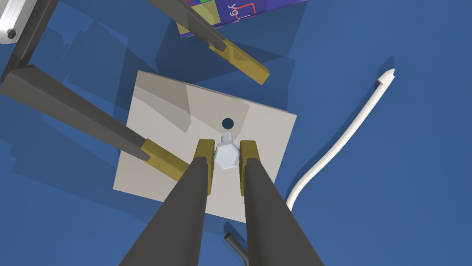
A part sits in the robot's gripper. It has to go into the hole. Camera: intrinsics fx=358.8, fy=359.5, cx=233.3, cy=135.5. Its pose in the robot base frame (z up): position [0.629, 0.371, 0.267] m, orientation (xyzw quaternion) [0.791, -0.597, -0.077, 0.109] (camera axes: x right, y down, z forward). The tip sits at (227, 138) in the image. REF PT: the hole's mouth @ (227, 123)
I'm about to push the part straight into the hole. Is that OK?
Yes. It's lined up and straight, so guide it straight in.
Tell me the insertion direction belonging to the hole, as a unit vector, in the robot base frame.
[0.00, 0.00, -1.00]
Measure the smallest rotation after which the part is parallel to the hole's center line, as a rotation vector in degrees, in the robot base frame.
[0, 0, 0]
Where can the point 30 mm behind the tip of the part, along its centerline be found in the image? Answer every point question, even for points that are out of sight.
(227, 153)
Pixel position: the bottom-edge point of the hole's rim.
(227, 129)
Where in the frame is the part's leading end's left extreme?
(221, 138)
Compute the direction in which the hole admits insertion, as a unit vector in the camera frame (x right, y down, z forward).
[-0.01, -0.26, 0.96]
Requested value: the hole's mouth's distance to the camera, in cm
25.4 cm
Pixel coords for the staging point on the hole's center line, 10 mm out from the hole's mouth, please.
(227, 127)
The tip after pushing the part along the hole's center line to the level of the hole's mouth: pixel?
(228, 123)
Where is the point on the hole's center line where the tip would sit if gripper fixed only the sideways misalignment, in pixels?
(227, 138)
